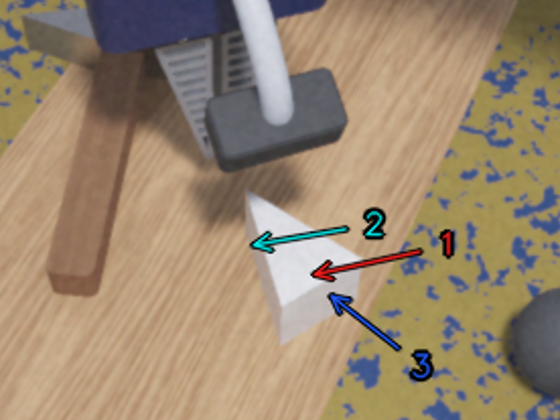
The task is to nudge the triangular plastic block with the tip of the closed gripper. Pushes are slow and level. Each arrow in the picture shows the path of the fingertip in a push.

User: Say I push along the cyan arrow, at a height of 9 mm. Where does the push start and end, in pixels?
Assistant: From (346, 229) to (254, 244)

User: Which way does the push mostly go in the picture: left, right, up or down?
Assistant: left

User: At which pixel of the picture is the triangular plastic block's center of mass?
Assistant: (294, 271)

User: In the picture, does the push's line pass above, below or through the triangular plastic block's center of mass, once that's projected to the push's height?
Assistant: Above it

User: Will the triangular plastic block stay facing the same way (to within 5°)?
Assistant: No.
